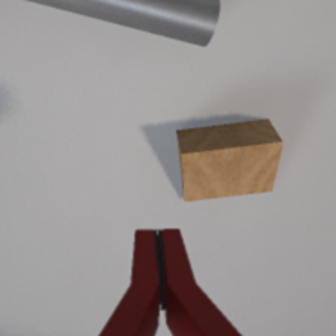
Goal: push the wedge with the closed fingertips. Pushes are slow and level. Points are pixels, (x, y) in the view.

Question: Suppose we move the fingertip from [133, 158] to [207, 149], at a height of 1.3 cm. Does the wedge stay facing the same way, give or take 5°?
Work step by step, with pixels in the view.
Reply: In the view, it goes mostly right.
The center of mass is at [227, 159]. Projected to the push's height, it's at [229, 164].
The push's line passes above the center of mass.
Pushing right, above the center of mass, turns it clockwise.
Answer: No.
